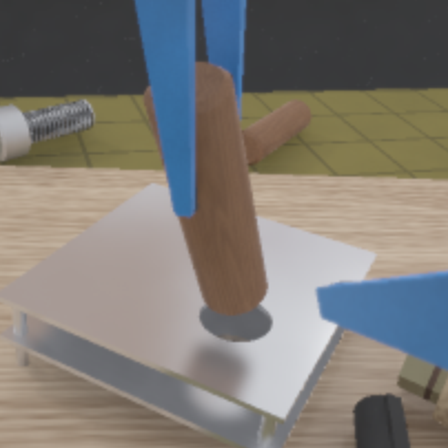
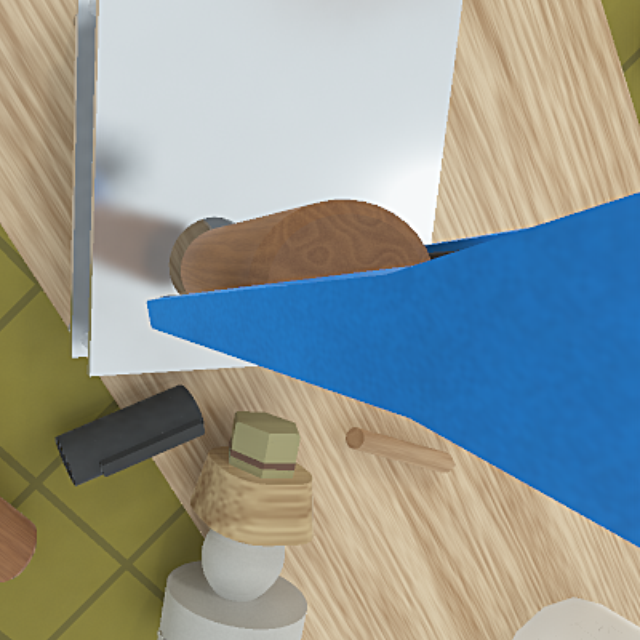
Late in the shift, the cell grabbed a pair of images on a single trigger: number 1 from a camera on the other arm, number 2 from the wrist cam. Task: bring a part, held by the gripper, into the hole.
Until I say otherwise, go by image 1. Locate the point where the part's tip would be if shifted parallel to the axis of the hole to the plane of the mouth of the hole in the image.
[230, 324]
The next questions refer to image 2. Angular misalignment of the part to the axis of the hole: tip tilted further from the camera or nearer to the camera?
further
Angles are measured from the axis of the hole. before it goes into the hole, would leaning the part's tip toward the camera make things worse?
no
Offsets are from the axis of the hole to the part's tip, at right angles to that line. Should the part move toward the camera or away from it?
away
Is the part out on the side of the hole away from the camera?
No
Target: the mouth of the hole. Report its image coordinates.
[211, 262]
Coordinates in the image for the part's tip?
[223, 270]
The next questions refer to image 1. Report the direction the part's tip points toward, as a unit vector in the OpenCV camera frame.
[0.20, 0.64, 0.74]
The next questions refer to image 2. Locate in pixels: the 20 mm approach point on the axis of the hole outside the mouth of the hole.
[251, 273]
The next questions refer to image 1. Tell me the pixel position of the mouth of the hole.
[235, 318]
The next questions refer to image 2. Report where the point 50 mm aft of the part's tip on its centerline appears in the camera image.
[276, 277]
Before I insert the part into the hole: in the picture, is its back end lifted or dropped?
Lifted
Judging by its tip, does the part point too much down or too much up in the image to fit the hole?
down
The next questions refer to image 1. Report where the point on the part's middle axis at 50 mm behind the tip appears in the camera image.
[209, 180]
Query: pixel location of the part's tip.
[235, 292]
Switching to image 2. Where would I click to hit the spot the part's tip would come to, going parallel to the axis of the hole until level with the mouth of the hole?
[197, 262]
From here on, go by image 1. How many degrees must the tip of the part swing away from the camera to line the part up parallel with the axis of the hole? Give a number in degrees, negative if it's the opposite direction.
-17.0
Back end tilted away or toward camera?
toward
